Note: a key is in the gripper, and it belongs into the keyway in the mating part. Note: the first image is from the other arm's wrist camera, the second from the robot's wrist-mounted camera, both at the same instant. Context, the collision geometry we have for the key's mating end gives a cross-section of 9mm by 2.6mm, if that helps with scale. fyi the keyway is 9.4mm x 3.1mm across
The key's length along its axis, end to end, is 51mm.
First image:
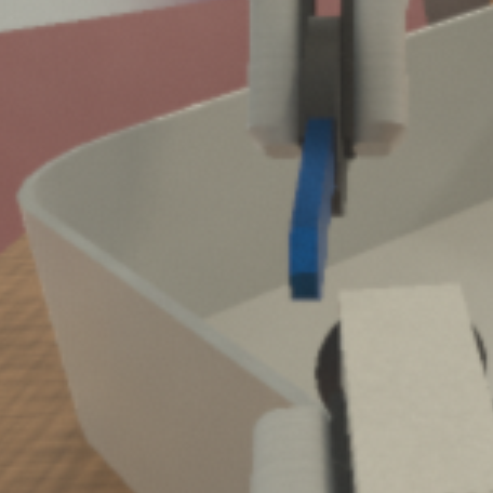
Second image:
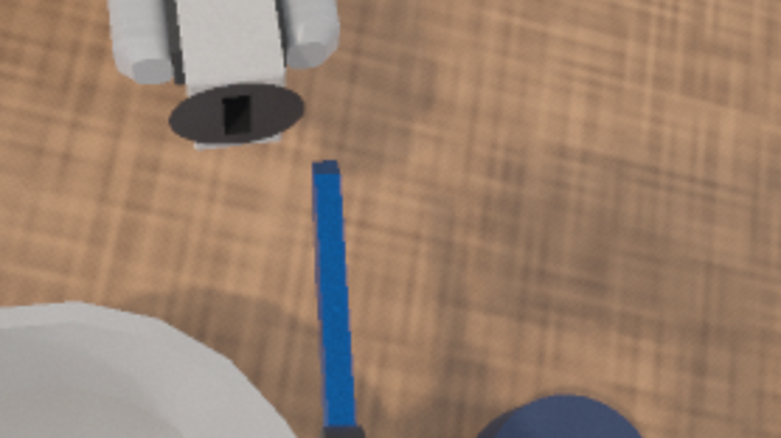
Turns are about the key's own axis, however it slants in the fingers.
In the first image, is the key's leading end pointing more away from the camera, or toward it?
toward
